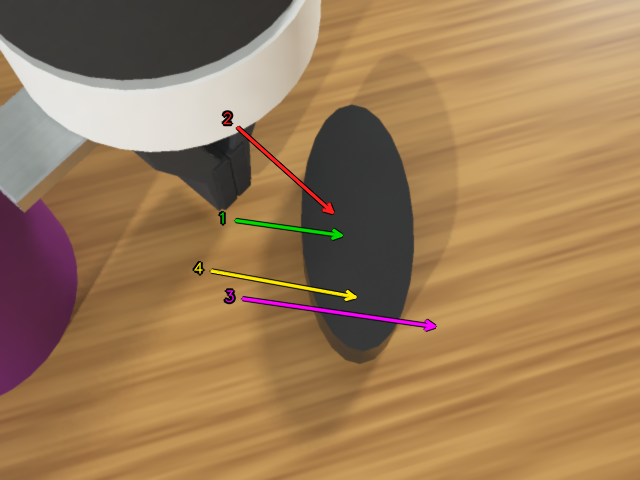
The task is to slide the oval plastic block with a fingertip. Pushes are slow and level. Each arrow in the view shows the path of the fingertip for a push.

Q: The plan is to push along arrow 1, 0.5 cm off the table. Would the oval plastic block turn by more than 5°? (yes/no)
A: no

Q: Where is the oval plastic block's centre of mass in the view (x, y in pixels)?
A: (355, 231)
